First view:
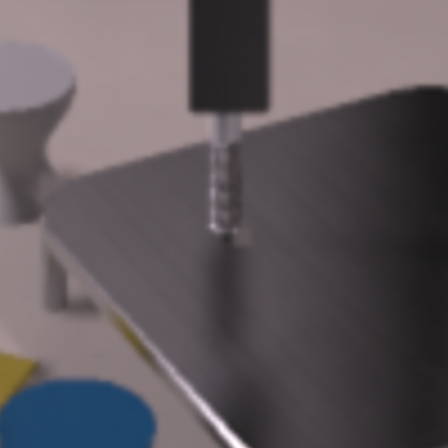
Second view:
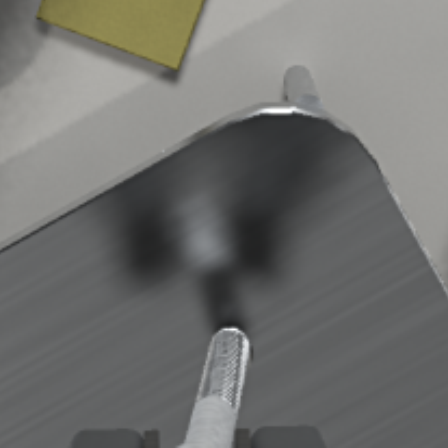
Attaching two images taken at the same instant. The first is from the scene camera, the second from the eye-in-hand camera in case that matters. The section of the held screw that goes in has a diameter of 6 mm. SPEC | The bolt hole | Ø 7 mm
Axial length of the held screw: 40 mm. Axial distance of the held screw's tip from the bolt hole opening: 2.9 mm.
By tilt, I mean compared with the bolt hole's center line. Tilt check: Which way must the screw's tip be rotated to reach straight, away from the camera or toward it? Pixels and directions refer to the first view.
The tip must be rotated 7.1° toward the camera.
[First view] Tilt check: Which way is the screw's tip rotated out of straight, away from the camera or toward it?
The tip is rotated 7.1° away from the camera.
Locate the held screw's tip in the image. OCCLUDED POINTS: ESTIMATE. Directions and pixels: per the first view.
(225, 223)
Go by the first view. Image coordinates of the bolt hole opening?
(239, 236)
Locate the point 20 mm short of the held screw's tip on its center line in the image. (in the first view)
(225, 139)
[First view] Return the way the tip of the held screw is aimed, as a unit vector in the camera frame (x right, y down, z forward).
[0.08, 0.78, 0.62]
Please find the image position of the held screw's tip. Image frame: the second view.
(230, 346)
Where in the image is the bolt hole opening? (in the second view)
(230, 354)
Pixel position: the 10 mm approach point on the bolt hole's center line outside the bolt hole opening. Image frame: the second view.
(231, 386)
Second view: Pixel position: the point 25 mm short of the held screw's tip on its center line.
(210, 433)
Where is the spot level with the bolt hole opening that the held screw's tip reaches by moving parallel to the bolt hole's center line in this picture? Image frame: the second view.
(230, 337)
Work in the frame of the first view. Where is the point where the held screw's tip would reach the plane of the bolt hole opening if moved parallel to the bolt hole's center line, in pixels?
(225, 236)
